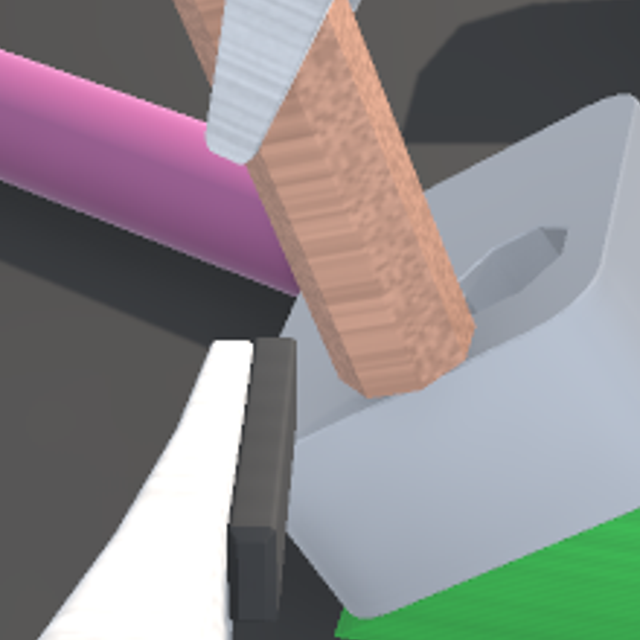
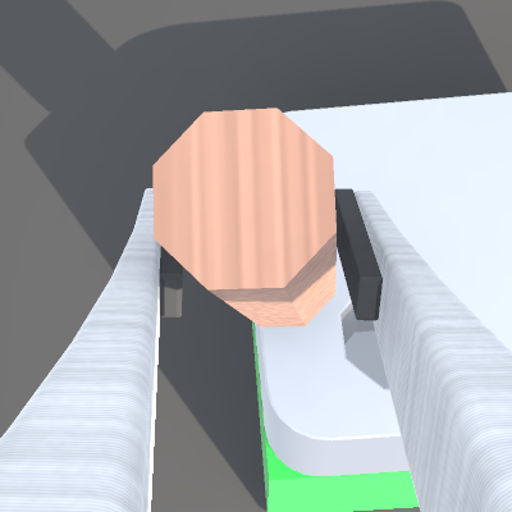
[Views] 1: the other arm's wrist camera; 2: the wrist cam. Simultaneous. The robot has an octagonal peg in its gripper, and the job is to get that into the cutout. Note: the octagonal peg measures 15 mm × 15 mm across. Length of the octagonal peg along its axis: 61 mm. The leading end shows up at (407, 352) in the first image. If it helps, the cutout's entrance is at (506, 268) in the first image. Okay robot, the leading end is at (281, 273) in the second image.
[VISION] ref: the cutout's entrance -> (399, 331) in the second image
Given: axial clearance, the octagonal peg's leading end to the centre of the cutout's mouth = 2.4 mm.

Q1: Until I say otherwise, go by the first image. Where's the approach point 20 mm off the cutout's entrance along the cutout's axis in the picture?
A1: (411, 131)
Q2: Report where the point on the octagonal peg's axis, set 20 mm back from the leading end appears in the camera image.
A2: (346, 205)
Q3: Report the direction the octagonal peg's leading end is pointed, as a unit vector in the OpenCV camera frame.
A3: [0.34, 0.79, 0.51]
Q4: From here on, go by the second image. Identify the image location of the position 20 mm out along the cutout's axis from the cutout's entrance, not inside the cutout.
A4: (419, 278)
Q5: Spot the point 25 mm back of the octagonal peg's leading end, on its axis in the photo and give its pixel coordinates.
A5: (270, 251)
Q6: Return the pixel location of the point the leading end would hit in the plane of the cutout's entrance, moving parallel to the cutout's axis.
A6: (280, 279)
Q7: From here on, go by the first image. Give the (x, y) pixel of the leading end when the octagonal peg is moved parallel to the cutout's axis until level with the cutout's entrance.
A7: (419, 369)
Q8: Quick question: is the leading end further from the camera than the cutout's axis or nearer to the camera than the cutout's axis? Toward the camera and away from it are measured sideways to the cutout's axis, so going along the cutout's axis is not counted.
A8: Nearer
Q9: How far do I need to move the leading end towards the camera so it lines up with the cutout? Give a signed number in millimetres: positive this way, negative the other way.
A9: -10.2
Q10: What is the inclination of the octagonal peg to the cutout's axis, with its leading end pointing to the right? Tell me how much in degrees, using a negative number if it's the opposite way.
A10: -12
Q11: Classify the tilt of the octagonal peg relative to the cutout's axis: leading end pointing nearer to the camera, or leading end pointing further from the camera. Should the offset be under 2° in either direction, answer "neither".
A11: Further
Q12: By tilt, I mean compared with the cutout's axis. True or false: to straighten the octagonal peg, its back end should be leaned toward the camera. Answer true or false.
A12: false
